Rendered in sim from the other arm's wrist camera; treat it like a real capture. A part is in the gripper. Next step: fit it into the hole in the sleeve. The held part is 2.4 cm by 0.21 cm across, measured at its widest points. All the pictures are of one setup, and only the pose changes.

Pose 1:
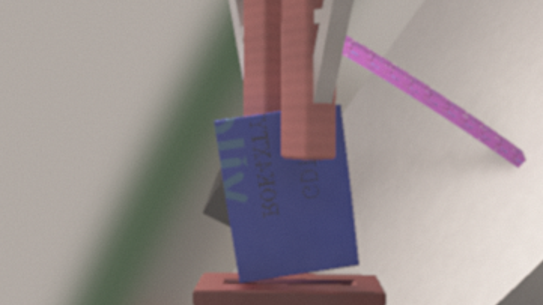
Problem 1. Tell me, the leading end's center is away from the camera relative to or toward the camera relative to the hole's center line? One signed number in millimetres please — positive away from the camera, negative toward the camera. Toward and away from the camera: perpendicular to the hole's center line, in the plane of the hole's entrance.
-1

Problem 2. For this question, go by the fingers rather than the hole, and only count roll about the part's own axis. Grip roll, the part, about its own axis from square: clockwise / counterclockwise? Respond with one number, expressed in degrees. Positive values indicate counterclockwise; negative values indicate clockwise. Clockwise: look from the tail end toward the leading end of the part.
-30.9
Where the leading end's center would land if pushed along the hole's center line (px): [299, 282]

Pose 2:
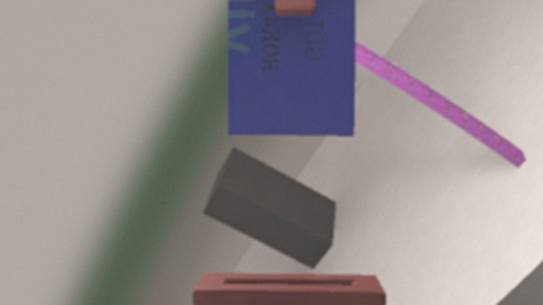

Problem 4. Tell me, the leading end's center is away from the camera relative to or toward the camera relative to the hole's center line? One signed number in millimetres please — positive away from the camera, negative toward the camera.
0
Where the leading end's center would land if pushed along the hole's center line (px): [289, 281]
